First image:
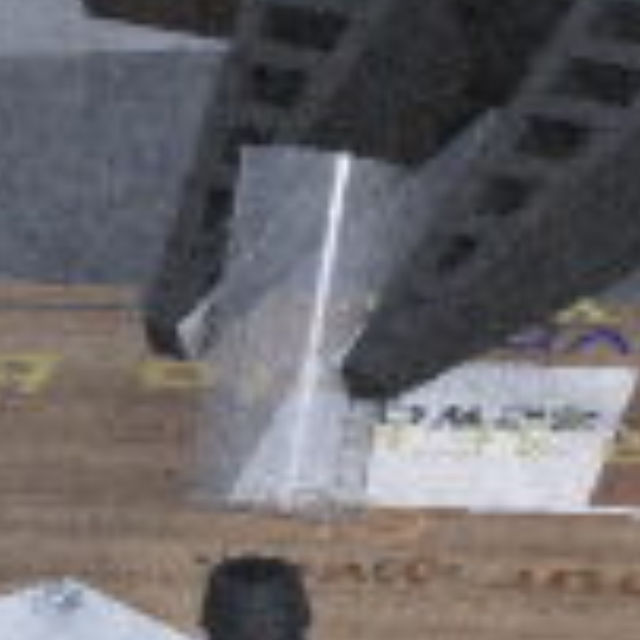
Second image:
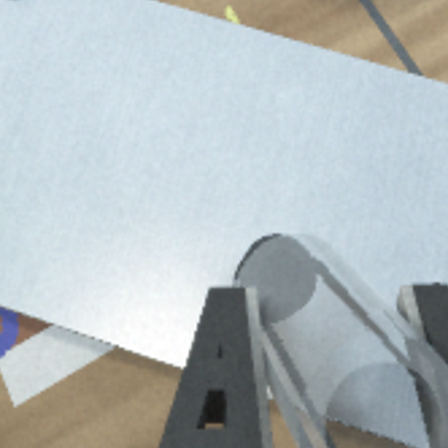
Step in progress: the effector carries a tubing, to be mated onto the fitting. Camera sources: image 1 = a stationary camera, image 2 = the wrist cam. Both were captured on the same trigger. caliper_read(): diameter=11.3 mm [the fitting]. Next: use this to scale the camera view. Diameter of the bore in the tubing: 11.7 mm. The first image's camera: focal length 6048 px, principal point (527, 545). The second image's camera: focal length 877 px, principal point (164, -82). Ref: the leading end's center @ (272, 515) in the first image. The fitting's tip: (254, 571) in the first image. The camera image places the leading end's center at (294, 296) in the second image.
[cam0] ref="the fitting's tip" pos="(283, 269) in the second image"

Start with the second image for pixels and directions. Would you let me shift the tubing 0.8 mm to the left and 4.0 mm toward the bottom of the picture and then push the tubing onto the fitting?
No. That move goes the wrong way. Tilt the tubing's tail end 5 degrees to the left and 24 degrees toward the top of the picture, pivoting on its leading end. Move the tubing 0.8 mm to the left and 4.0 mm toward the top of the picture. Then slide it straight on.
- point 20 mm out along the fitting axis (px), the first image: (249, 375)
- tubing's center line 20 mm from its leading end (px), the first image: (305, 312)
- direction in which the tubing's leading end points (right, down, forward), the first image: [-0.16, 0.99, -0.05]
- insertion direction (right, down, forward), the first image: [0.01, 0.94, 0.34]
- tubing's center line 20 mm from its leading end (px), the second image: (338, 358)
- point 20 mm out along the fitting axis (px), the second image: (303, 248)
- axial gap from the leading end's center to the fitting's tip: 4.5 mm
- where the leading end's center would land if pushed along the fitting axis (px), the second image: (290, 299)
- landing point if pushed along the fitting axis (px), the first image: (273, 558)
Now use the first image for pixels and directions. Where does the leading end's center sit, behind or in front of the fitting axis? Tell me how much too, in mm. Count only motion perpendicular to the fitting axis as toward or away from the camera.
3.6 mm behind
